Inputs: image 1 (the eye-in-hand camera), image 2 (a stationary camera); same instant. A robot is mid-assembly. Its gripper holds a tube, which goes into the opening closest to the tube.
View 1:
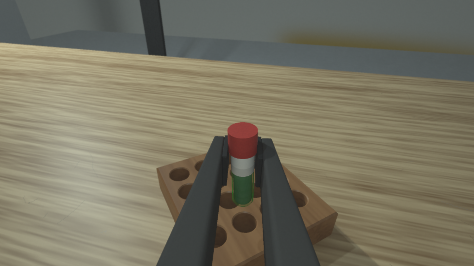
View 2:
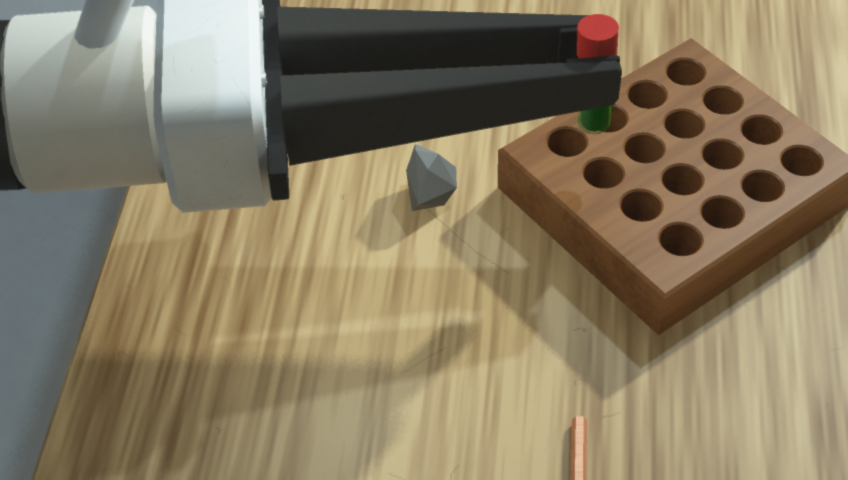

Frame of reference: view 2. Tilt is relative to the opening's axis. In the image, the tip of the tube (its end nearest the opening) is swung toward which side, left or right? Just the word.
right

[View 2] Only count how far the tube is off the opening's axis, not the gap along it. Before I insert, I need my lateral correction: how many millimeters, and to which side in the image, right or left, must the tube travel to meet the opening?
5.2 mm, right

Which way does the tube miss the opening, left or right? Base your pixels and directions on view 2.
left

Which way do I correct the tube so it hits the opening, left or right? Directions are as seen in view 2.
right
